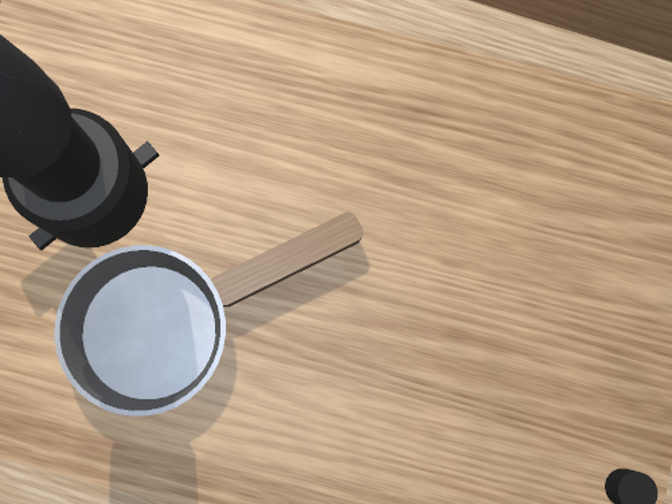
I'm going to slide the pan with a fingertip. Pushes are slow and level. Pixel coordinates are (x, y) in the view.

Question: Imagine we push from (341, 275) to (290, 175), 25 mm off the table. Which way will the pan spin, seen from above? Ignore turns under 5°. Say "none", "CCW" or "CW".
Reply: CCW
